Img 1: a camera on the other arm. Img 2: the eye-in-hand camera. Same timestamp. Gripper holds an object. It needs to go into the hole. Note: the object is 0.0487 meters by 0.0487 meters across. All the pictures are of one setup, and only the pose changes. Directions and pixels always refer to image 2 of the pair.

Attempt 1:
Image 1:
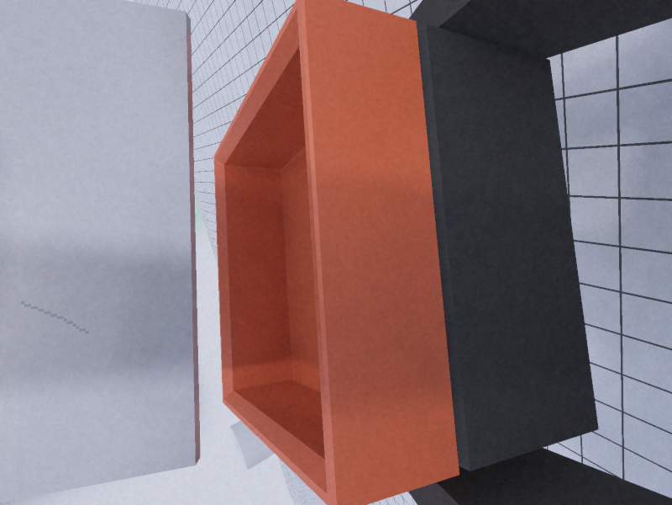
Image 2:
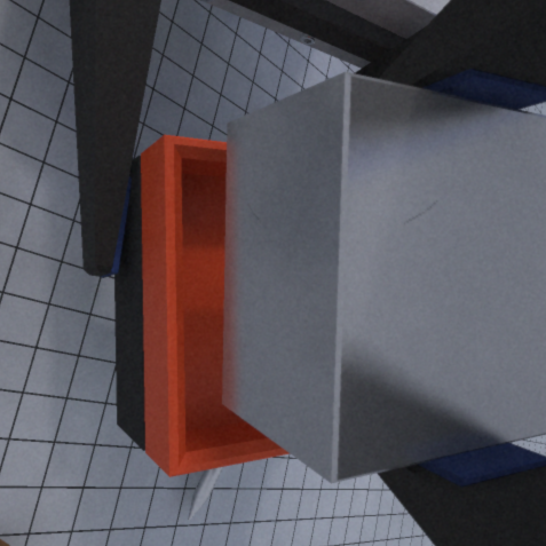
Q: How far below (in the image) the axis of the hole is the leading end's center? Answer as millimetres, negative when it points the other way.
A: -7.1

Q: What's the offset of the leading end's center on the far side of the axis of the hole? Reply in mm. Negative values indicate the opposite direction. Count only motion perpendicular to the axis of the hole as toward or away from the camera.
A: -1.0
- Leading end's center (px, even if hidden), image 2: (341, 266)

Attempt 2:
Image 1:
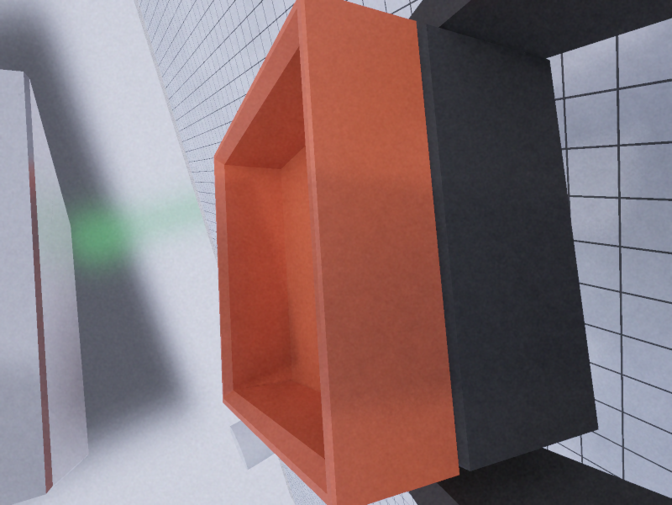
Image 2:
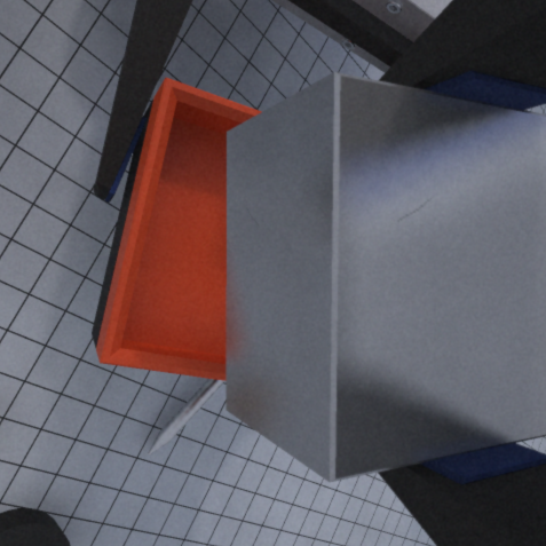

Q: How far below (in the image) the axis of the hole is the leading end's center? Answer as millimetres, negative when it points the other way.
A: 3.3

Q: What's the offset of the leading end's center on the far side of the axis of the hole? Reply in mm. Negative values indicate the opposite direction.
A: 5.5
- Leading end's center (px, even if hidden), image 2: (343, 272)
